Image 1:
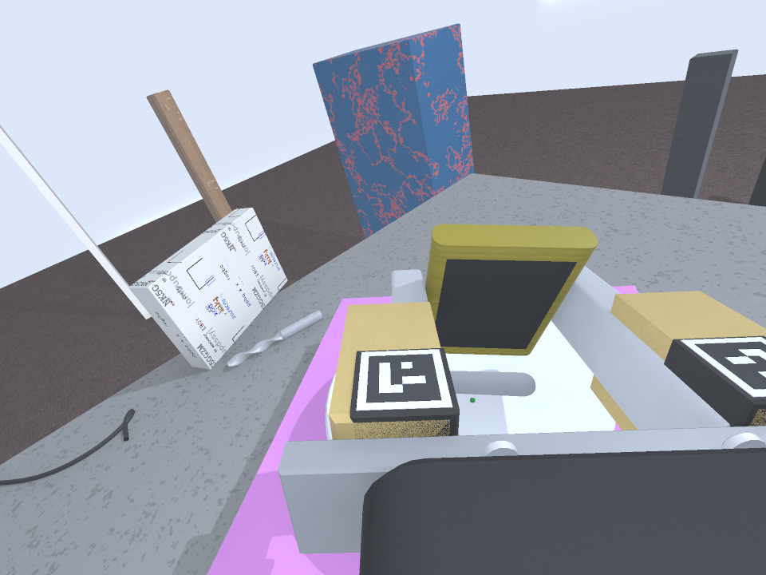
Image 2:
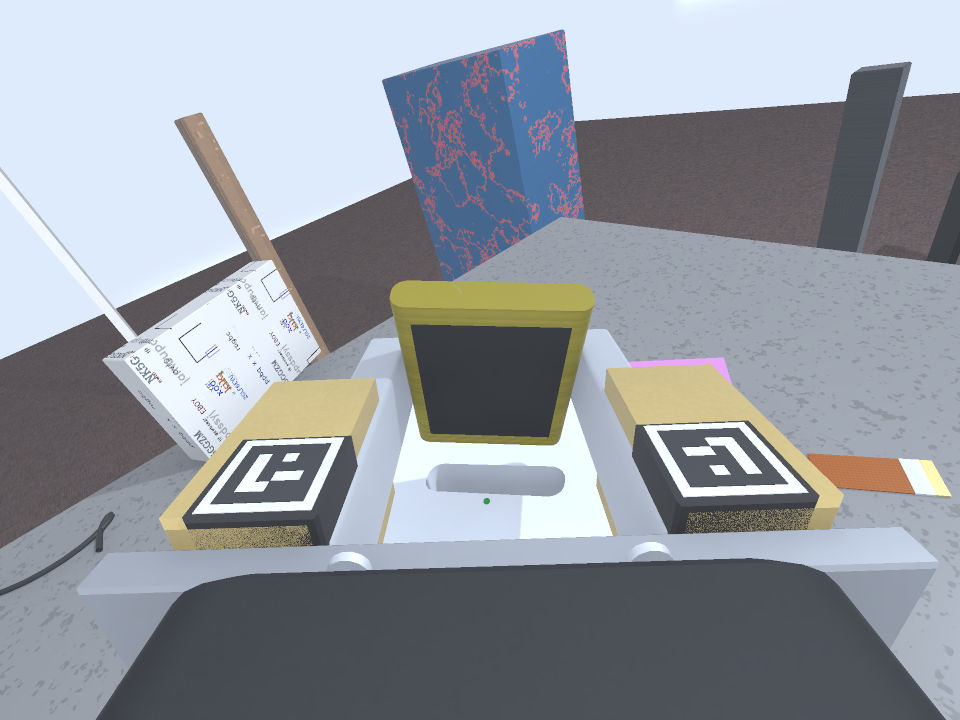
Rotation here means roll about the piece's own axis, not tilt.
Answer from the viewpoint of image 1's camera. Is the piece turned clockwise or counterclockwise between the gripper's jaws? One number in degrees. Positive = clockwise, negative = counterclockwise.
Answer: 3
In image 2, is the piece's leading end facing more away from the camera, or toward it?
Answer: away
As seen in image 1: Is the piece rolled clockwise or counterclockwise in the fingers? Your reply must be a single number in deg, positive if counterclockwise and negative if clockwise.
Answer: -3
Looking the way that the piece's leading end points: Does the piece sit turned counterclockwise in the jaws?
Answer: no
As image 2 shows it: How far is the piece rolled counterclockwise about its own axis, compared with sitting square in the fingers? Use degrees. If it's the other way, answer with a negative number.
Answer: -3
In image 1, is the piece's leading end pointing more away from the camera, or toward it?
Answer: away
